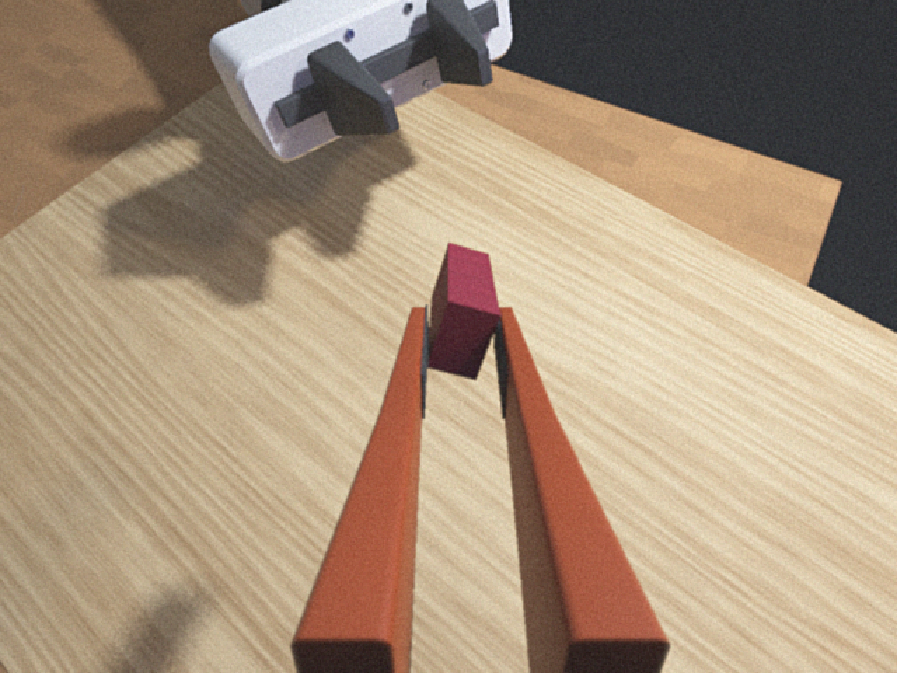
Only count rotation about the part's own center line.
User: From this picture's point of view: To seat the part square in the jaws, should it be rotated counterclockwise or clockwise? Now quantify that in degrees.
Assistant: counterclockwise, 17°

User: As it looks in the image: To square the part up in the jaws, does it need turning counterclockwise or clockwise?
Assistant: counterclockwise

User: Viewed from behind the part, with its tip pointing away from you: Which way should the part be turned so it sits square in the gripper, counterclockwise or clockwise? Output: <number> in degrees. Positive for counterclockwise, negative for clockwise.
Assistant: 17

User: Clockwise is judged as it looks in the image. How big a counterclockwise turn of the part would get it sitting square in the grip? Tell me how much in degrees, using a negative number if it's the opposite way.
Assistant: 17
